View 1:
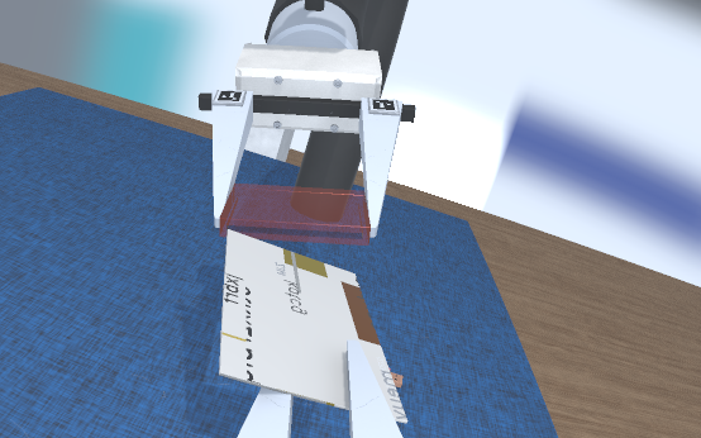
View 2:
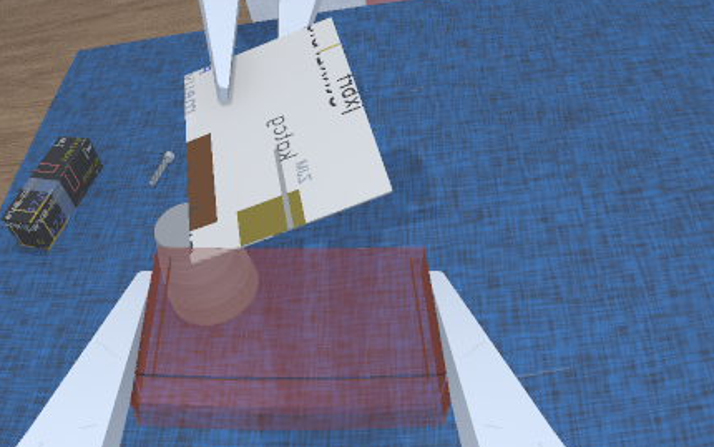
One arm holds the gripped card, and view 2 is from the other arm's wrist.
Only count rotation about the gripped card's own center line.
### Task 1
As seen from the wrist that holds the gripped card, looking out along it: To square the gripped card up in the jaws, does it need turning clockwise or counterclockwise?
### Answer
Counterclockwise
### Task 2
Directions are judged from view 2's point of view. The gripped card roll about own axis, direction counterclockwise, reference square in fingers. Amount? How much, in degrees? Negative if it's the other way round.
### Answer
24.3
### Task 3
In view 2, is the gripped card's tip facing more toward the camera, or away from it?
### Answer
Toward
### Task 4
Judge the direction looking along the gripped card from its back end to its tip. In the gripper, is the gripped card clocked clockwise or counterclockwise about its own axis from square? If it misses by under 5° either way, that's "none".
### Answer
Clockwise
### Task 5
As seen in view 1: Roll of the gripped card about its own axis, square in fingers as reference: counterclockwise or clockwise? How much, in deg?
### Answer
24.3° clockwise
